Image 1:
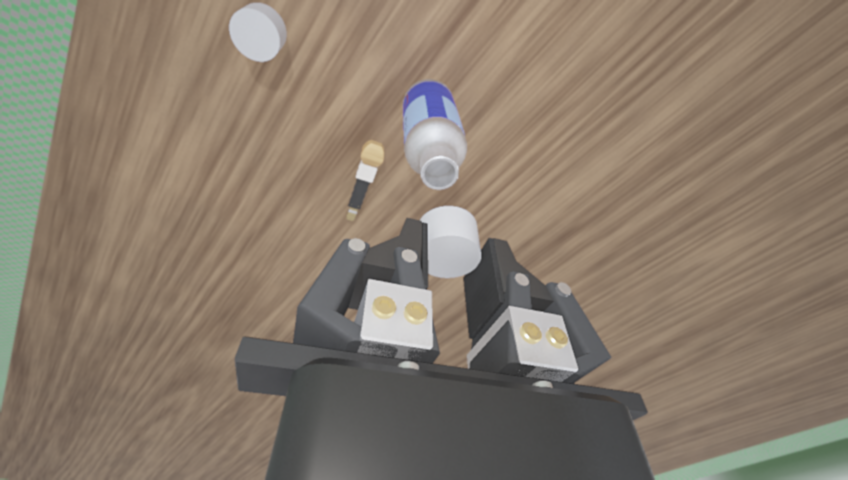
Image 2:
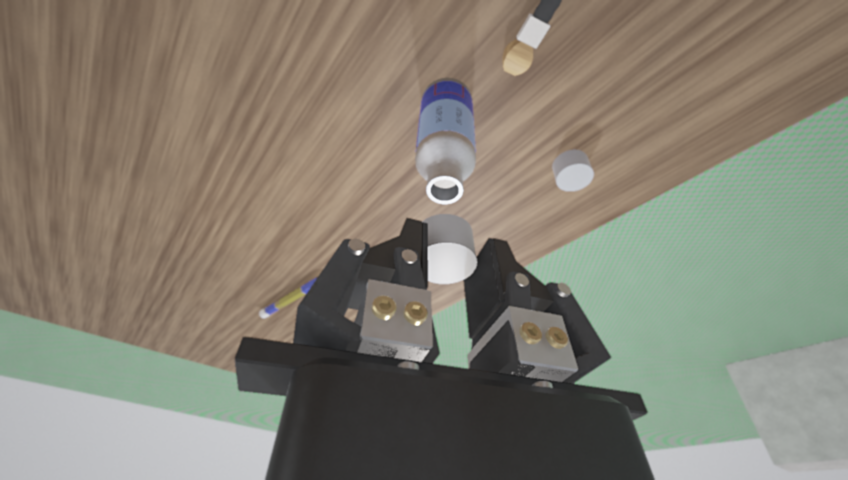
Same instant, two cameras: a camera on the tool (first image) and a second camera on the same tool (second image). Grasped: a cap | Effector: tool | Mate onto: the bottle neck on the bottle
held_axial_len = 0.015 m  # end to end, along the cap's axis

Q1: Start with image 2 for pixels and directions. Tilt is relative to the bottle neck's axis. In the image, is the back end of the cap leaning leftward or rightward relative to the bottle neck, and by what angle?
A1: Rightward, 3°
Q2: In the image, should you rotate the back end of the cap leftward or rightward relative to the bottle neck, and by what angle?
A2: Leftward, 3°
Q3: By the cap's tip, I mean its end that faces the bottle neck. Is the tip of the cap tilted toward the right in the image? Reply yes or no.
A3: no
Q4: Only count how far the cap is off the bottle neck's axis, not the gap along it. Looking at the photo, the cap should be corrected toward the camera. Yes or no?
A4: No
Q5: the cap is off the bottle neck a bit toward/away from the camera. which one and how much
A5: toward, 4.9 mm
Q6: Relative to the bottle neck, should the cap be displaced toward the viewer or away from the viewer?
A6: Away from the viewer
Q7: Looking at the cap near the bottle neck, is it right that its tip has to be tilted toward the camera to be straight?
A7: Yes
